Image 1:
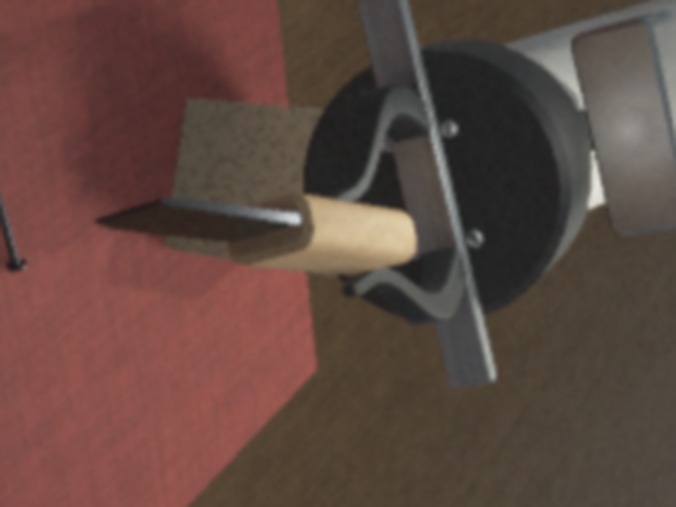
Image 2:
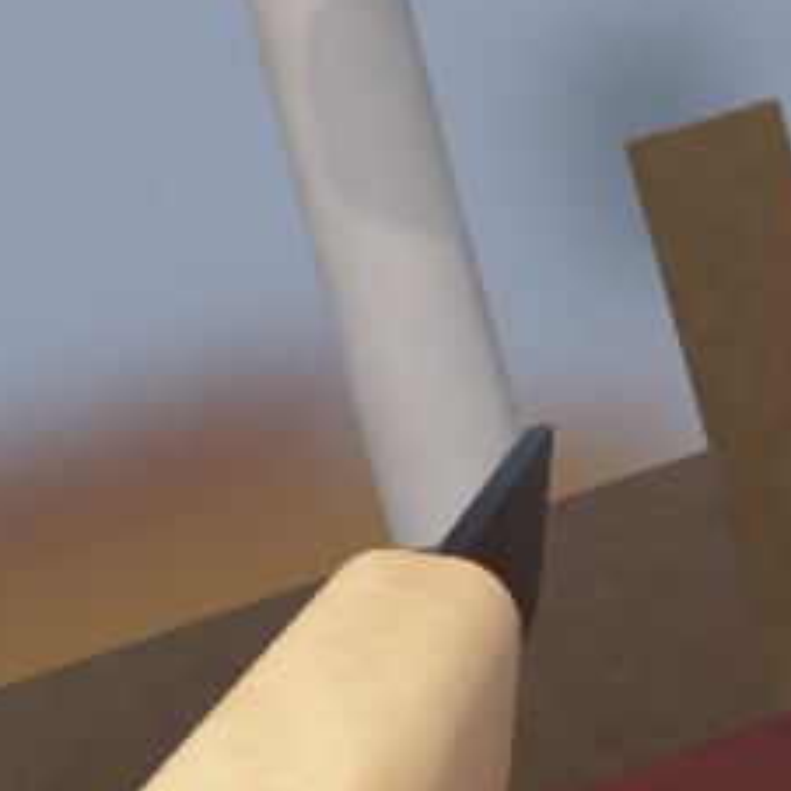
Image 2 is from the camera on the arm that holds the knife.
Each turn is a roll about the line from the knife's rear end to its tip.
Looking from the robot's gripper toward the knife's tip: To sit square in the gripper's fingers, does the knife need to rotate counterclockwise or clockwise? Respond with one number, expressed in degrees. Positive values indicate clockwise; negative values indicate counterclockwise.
-4
